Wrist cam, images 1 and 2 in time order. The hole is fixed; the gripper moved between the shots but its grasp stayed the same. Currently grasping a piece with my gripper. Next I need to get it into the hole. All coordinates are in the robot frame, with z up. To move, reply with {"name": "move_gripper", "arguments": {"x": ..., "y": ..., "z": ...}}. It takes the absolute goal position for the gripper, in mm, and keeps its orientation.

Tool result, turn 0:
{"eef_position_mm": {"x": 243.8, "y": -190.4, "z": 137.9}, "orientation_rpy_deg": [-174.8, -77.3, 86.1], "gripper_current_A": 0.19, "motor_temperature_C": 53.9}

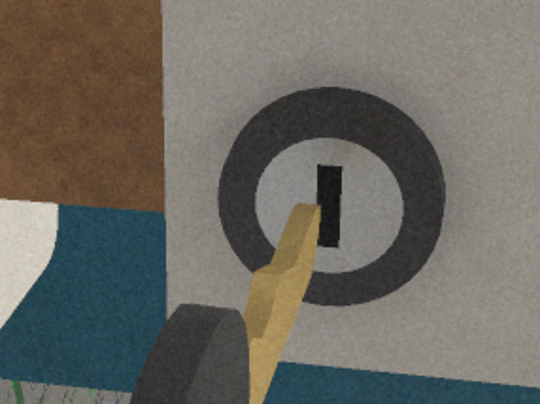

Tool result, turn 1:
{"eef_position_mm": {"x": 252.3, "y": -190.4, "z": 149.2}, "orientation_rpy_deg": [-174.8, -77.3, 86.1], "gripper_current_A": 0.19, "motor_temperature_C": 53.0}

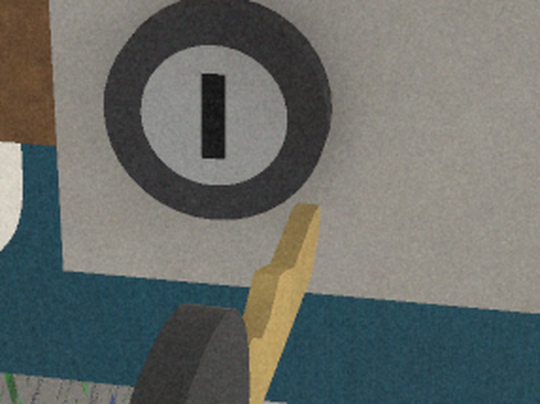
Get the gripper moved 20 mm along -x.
{"name": "move_gripper", "arguments": {"x": 232.3, "y": -190.4, "z": 149.2}}
